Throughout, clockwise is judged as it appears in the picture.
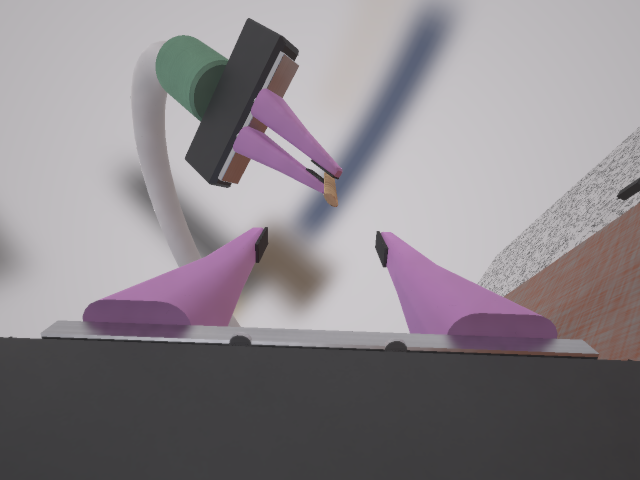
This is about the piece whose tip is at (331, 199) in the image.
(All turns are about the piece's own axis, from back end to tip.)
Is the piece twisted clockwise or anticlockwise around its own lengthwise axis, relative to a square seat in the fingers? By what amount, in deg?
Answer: Clockwise, 16°

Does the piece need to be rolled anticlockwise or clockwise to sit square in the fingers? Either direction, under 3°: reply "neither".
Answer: Anticlockwise

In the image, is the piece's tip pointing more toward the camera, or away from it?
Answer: Toward
